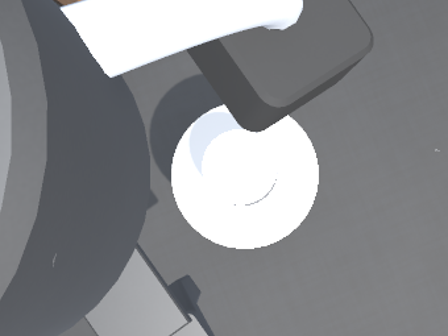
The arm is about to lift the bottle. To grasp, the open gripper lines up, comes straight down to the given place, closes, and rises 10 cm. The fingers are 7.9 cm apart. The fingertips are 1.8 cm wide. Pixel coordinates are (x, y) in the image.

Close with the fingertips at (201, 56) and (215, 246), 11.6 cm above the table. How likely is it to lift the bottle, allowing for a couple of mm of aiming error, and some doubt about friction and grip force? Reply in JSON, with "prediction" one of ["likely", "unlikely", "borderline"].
{"prediction": "borderline"}
